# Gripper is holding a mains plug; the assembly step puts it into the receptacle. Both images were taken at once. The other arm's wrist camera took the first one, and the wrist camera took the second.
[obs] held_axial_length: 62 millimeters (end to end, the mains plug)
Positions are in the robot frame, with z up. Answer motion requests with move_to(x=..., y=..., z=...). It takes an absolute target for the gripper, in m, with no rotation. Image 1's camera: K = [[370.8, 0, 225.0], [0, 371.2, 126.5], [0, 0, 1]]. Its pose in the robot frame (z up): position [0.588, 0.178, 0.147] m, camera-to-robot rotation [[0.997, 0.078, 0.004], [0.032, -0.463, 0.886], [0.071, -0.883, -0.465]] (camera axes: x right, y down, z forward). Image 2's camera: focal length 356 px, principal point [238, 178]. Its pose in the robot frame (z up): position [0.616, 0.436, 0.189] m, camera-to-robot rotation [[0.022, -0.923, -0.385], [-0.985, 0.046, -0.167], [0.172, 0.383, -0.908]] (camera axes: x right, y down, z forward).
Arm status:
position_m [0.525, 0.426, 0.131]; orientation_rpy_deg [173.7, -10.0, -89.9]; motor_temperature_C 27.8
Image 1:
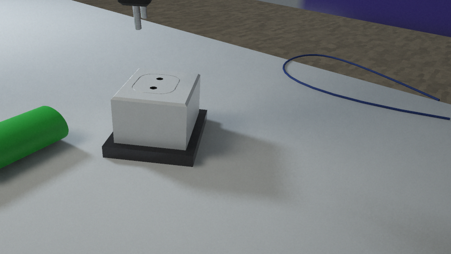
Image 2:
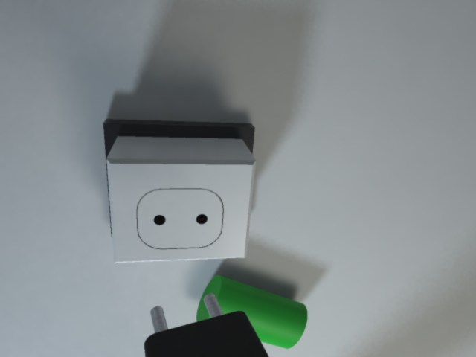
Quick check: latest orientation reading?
[173.7, -10.0, -89.9]
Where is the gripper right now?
[0.525, 0.426, 0.131]
